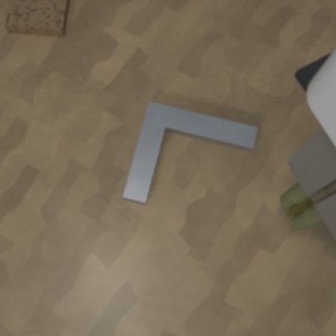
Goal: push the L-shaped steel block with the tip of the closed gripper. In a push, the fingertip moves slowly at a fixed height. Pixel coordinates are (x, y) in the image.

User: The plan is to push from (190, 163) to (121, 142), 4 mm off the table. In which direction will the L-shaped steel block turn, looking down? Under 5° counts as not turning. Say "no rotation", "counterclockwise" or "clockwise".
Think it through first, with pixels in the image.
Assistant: In the image, it goes mostly left.
The center of mass is at (177, 141).
The push's line passes below the center of mass.
Pushing left, below the center of mass, turns it clockwise.
Answer: clockwise
